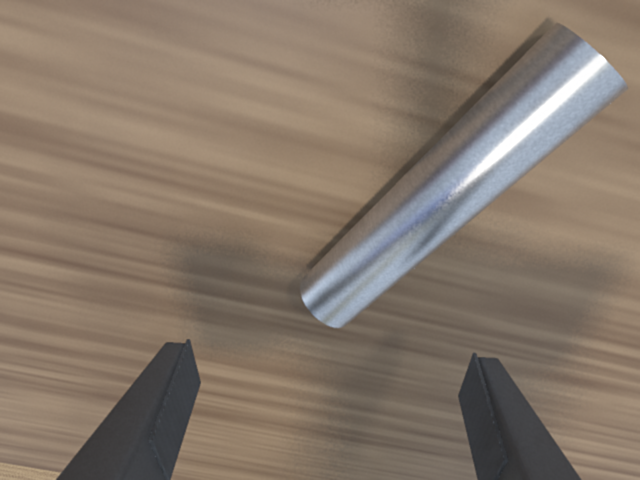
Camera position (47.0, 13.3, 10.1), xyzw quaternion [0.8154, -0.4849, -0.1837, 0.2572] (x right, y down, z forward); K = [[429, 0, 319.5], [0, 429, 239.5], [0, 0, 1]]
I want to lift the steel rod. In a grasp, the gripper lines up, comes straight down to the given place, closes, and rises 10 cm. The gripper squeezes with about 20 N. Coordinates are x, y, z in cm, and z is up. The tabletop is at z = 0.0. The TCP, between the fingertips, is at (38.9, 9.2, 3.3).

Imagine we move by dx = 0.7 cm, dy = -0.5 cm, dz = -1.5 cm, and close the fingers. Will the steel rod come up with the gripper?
No.
